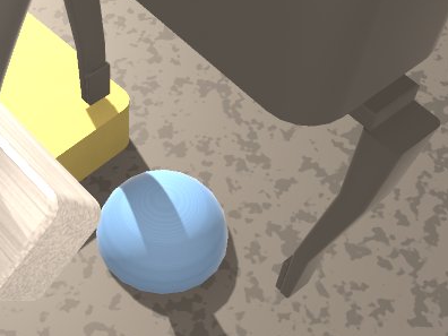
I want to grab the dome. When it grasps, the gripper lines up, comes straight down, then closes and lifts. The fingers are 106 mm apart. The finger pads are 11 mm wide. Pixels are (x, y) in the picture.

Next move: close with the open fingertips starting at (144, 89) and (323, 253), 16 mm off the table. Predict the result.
The fingers miss it, and close on air.
